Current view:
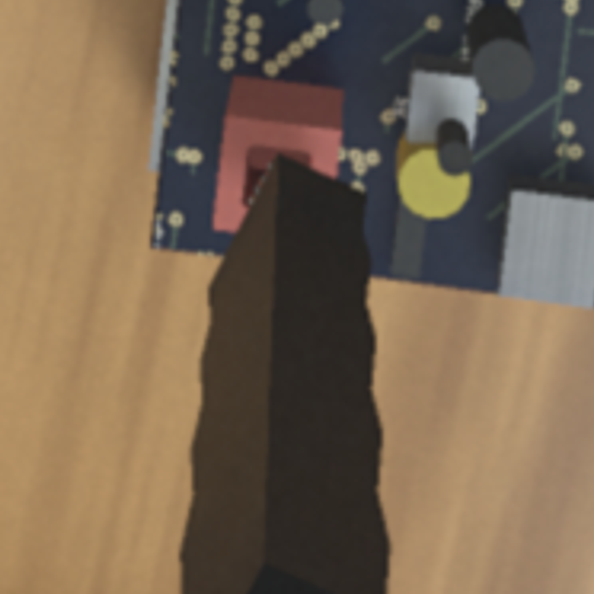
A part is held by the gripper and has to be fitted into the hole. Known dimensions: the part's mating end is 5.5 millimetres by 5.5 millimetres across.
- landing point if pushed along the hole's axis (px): (288, 182)
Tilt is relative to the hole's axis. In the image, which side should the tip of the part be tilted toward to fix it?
Right
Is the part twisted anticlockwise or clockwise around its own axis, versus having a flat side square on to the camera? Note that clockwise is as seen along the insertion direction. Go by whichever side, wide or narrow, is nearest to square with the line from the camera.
clockwise
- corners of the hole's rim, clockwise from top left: (248, 143), (313, 152), (305, 216), (240, 207)
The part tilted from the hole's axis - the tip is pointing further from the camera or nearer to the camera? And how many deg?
5° nearer
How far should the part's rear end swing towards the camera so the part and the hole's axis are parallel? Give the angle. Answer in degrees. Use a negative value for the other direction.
5
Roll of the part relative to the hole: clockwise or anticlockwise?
clockwise
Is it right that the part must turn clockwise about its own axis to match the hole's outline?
no
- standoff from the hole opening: 1 mm
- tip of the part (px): (288, 189)
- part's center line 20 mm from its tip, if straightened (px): (273, 327)
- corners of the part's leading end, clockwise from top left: (274, 153), (327, 177), (301, 225), (249, 202)
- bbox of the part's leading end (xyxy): [249, 153, 327, 225]
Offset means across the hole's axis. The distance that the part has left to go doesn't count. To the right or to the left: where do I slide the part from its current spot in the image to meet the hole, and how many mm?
To the left, 1 mm
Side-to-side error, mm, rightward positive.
1 mm
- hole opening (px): (277, 180)
